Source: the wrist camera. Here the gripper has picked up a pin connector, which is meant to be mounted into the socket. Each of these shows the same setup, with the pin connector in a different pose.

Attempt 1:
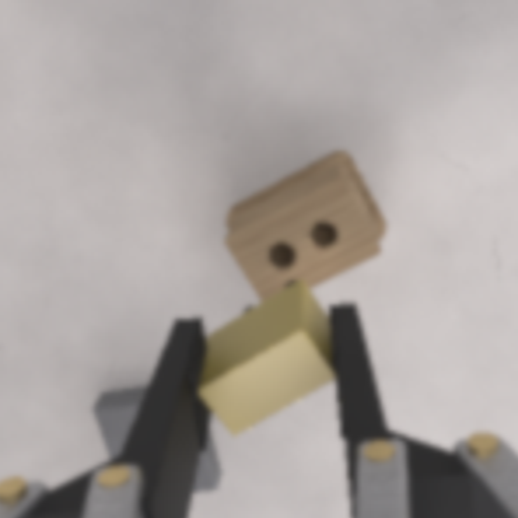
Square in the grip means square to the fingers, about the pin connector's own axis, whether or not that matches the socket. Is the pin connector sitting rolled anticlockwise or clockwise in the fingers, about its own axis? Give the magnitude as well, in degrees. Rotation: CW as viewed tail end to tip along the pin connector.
Anticlockwise, 27 degrees
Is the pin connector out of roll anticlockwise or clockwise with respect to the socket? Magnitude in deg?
Anticlockwise, 3 degrees
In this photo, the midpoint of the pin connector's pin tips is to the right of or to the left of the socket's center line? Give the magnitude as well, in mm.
Left, 4.7 mm
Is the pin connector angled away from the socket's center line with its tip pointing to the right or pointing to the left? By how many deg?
Left, 3 degrees
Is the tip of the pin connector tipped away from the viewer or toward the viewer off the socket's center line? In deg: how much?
Away, 1 degree
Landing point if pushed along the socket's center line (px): [278, 277]
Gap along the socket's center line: 15.5 mm

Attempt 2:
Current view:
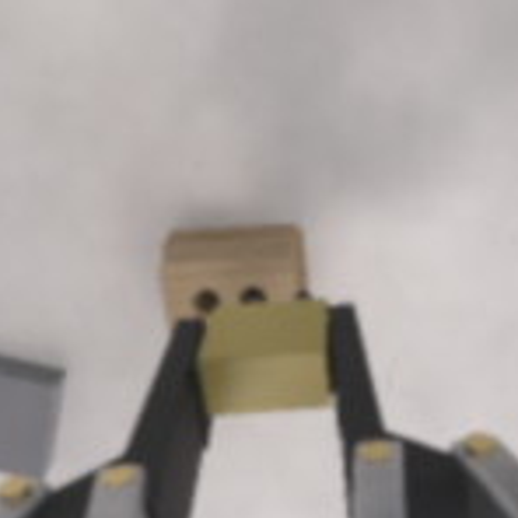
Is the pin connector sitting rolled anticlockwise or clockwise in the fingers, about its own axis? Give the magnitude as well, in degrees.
0 degrees
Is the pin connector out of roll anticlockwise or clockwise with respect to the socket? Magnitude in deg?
Anticlockwise, 1 degree
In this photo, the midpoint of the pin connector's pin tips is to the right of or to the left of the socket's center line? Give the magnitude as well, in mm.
Right, 11.8 mm
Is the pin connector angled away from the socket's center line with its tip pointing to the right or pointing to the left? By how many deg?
0 degrees
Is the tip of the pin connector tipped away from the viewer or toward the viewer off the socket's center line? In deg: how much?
0 degrees
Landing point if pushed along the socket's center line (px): [282, 280]
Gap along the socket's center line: 13.0 mm

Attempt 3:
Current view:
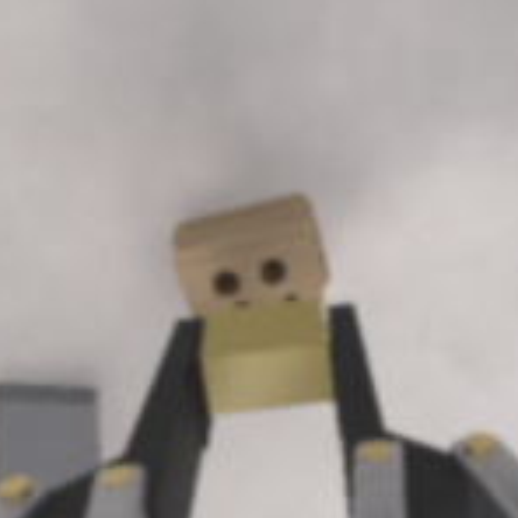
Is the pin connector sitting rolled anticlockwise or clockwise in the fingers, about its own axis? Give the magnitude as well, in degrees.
0 degrees
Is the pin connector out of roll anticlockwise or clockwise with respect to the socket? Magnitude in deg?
Clockwise, 9 degrees
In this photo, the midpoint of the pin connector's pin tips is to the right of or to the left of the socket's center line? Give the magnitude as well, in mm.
Right, 5.1 mm
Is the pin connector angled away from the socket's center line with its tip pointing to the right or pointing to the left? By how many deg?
Left, 2 degrees
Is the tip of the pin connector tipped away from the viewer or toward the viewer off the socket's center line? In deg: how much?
Away, 1 degree
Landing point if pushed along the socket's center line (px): [268, 290]
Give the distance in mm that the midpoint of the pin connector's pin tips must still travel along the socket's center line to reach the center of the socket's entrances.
Unclear at this size: about 8 to 30 mm. A closer look would settle it.

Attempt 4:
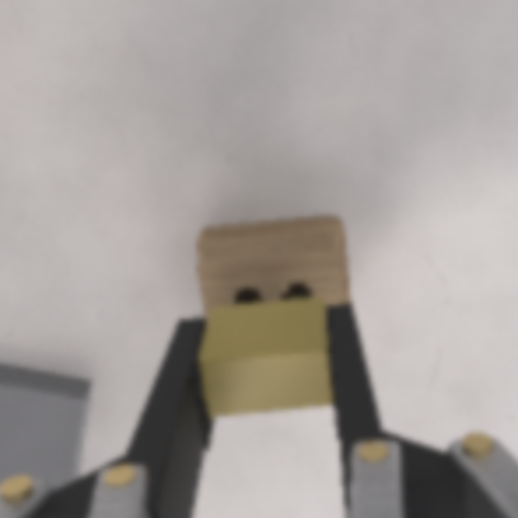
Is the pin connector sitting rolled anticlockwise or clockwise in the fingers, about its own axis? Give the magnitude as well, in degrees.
0 degrees
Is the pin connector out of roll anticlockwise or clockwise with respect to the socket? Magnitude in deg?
0 degrees
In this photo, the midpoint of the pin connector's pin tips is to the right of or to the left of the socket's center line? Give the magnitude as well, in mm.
0.0 mm
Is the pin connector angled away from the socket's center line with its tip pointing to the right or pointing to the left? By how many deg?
0 degrees
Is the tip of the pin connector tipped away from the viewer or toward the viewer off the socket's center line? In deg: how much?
0 degrees
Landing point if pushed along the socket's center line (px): [273, 299]
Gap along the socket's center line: 1.3 mm

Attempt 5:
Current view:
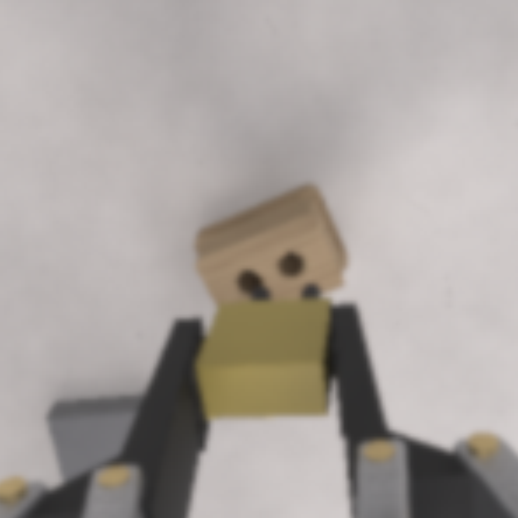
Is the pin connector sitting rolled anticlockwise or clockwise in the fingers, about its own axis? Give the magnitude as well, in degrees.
0 degrees
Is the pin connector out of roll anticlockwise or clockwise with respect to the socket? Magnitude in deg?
Clockwise, 18 degrees
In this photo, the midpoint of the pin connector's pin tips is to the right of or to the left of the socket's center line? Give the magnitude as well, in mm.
Right, 4.4 mm
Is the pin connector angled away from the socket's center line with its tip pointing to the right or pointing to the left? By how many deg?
Right, 5 degrees
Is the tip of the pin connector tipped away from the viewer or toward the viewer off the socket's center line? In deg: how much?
Toward, 7 degrees
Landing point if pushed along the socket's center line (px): [288, 261]
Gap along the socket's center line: 21.6 mm

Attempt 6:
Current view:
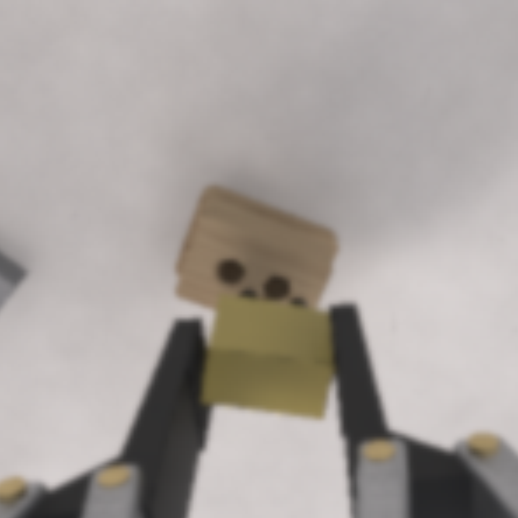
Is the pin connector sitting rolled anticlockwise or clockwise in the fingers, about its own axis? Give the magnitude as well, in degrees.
Clockwise, 16 degrees
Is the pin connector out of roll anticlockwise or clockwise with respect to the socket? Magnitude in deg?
Anticlockwise, 12 degrees
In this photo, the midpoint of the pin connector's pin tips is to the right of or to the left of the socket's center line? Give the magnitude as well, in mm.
Right, 5.2 mm
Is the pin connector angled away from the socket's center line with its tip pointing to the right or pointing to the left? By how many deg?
0 degrees
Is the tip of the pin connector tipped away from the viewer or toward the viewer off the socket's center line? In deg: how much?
0 degrees
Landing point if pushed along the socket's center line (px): [273, 291]
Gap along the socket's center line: 6.4 mm

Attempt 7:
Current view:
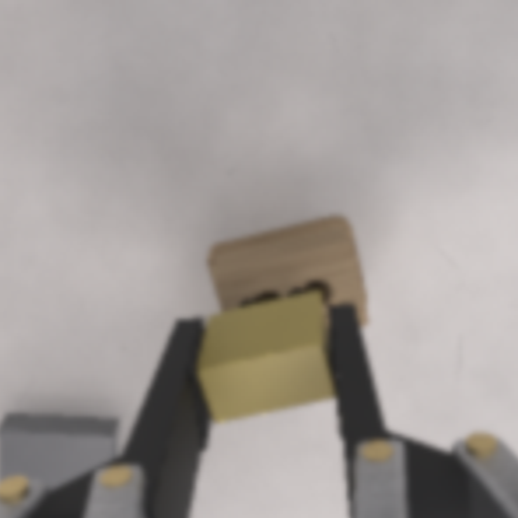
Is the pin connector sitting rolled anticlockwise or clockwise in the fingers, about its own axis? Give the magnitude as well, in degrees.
Anticlockwise, 8 degrees
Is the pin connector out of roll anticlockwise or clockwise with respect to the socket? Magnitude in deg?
0 degrees
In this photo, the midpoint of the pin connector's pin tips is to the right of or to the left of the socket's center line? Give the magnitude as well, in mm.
Left, 4.7 mm
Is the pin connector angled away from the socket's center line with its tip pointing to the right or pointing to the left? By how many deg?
Right, 5 degrees
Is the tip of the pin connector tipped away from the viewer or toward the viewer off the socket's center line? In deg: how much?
Toward, 5 degrees
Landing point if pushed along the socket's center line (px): [272, 300]
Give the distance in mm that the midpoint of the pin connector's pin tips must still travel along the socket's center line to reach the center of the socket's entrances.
Unclear at this size: about 0 to 19 mm. A closer look would settle it.

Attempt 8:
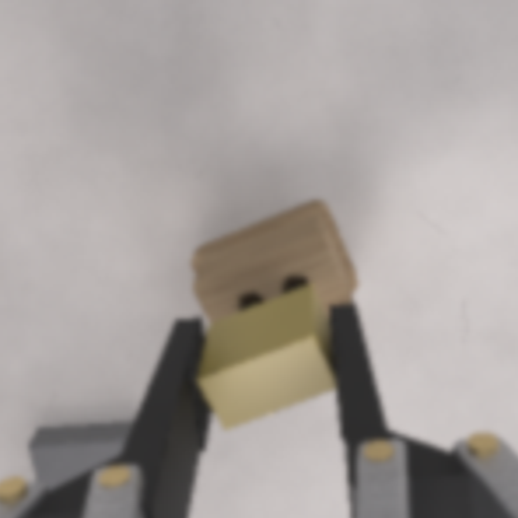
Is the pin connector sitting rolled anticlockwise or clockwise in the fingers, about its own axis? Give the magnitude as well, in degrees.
Anticlockwise, 17 degrees
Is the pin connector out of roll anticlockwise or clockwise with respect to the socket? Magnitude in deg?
0 degrees
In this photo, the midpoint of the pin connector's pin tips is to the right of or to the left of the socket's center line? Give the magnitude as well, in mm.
0.0 mm
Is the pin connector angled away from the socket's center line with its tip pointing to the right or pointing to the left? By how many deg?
0 degrees
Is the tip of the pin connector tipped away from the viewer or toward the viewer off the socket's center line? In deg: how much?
0 degrees
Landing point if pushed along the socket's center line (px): [274, 299]
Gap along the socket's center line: 1.6 mm
